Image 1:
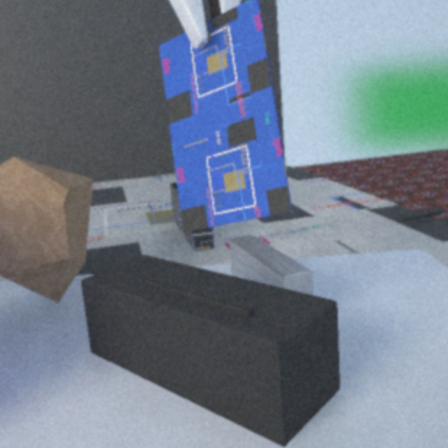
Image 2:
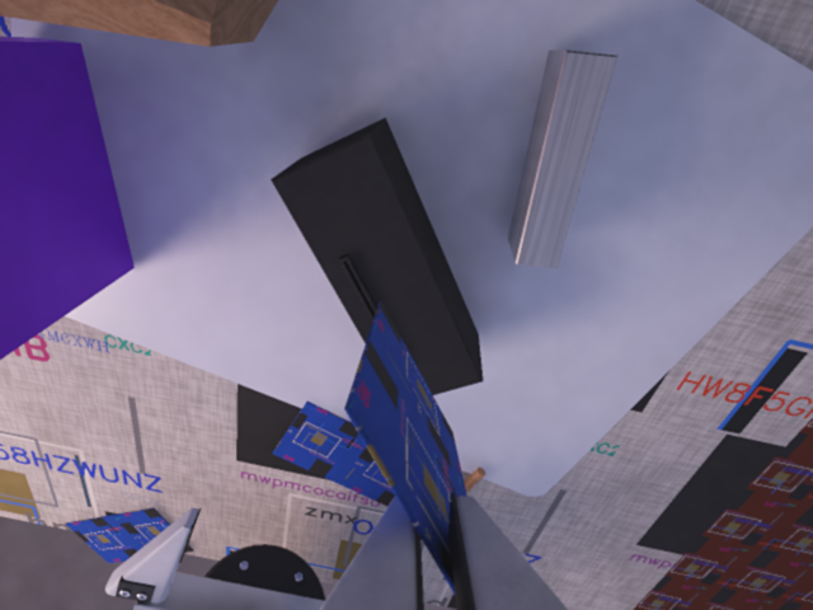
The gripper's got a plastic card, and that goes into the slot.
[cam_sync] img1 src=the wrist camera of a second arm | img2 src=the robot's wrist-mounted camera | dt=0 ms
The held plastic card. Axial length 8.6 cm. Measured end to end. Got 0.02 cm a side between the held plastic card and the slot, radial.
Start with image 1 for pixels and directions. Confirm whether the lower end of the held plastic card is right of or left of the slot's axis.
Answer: right
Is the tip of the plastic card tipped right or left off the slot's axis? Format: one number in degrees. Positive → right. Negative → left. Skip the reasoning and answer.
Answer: 3
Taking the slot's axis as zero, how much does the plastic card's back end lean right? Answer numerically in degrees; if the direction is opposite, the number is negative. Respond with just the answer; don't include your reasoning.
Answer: -3
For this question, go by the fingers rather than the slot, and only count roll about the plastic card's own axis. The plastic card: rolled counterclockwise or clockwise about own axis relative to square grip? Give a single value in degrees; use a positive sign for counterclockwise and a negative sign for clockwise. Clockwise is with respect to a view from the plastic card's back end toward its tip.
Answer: 30
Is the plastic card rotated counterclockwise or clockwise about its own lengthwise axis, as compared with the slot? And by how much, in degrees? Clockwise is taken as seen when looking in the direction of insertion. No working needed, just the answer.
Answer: 5° counterclockwise
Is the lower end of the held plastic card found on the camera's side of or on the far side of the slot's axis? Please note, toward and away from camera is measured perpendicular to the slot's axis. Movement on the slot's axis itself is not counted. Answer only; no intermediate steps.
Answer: far side
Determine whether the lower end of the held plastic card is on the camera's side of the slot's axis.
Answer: no
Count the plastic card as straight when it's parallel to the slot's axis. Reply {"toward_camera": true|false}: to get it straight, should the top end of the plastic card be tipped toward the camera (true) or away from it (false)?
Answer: {"toward_camera": true}
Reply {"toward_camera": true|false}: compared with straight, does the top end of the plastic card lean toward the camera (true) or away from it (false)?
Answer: {"toward_camera": false}
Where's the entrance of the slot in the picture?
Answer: (194, 292)
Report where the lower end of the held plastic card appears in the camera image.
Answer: (233, 222)
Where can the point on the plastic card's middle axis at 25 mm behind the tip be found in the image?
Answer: (225, 162)
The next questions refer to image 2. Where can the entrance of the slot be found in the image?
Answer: (376, 319)
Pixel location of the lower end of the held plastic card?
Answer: (417, 369)
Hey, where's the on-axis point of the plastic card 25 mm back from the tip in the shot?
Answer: (419, 397)
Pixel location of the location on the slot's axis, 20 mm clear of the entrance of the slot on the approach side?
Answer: (368, 348)
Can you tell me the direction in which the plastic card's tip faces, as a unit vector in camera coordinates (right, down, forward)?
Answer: [0.00, -0.19, 0.98]
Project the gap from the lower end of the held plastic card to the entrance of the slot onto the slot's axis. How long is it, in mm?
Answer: 26.6 mm
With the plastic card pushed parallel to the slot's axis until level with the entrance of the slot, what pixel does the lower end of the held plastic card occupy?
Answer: (421, 327)
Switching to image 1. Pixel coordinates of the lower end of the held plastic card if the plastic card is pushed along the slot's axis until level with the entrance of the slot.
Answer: (238, 285)
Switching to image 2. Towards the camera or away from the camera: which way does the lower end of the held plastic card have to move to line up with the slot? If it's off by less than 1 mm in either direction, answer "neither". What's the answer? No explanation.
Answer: neither
